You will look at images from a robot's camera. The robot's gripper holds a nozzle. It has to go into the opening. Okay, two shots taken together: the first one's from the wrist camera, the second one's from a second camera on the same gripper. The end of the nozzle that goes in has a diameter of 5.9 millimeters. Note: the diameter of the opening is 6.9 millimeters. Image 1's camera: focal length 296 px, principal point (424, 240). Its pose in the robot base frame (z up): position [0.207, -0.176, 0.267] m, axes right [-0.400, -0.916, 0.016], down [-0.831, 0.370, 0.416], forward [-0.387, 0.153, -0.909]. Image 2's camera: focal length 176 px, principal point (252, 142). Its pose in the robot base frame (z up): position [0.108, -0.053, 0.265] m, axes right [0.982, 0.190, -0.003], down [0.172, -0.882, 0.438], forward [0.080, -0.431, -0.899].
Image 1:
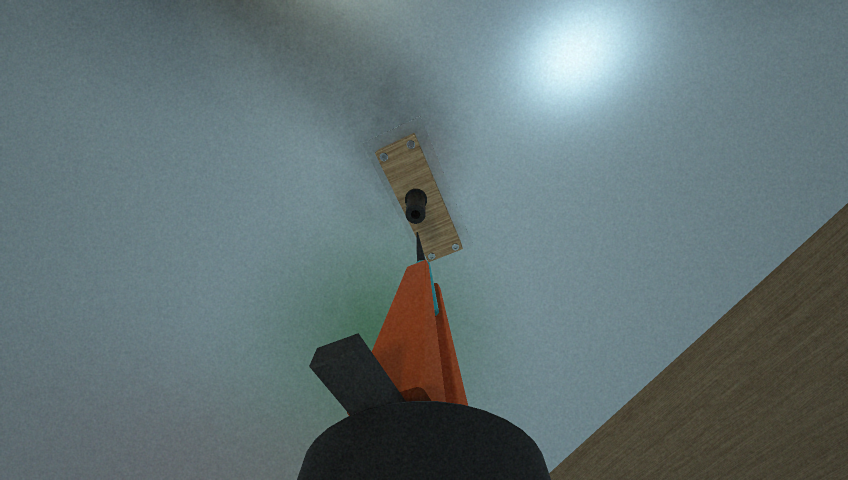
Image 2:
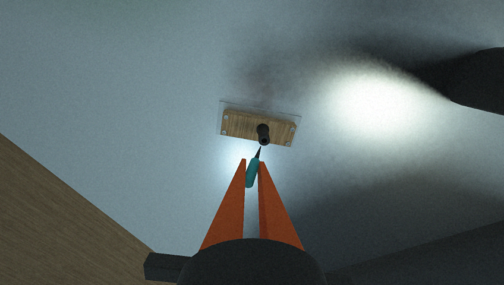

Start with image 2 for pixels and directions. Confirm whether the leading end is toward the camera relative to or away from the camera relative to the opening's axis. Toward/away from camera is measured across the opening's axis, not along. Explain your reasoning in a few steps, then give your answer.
Image 2: leading end at (260, 146), opening at (264, 140)
Image 1: leading end at (417, 232), opening at (415, 214)
Let g be the gap along the axis, d the offset away from image 2's camera, and s the offset to the right in image 2
s ≈ -5.1 mm
In image 2 it looks 6.0 mm out along the axis: 0.43 g + 0.9 d + 0.02 s = 6.0
In image 1 it looks 12.1 mm out along the axis: 0.34 g - 0.66 d - 0.68 s = 12.1
Solving: g = 20.0 mm, d = -2.8 mm
Answer: toward
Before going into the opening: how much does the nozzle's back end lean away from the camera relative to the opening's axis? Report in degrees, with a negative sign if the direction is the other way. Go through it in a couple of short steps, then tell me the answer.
Leading end at (260, 146)
50 mm back along its center line: (252, 169)
If it were straight, that would be at (263, 171)
The difference has a component of 2.6 px toward the camera
At about 0.92 px/mm, that's 2.6 / 0.92 = 2.8 mm
Its back end leans asin(2.8 / 50) = 3° that way, so its leading end points away from the camera
Answer: -3
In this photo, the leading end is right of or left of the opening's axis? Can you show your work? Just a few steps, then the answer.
Leading end at (260, 146), opening at (264, 140)
Gap along the axis ≈ 20.2 mm
Pushed straight in, it lands at (260, 139)
Its miss has a component of 4.0 px left
Scale that way ≈ 0.79 px/mm
Offset = 4.0 / 0.79 = 5.1 mm
Answer: left
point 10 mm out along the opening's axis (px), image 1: (415, 219)
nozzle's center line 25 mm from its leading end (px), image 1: (420, 255)
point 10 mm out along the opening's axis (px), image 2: (264, 144)
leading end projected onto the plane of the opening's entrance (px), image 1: (417, 221)
